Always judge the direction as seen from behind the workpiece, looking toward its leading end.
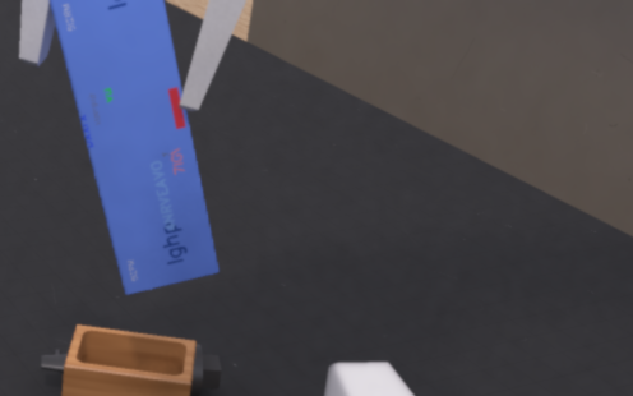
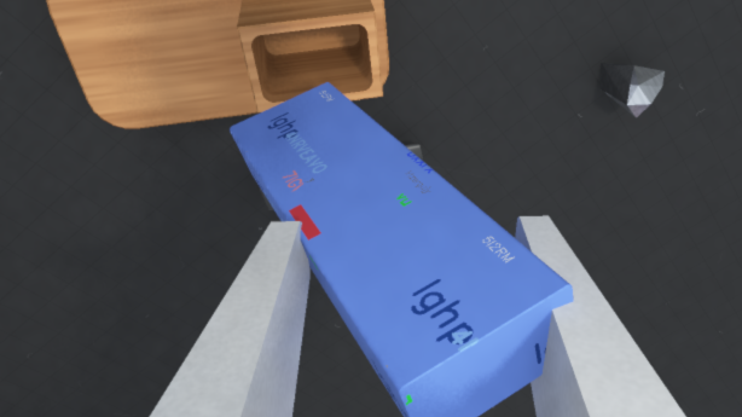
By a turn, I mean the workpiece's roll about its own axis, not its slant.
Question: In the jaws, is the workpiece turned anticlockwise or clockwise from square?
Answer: anticlockwise

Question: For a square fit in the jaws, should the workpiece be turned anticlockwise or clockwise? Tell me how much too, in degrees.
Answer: 14 degrees clockwise
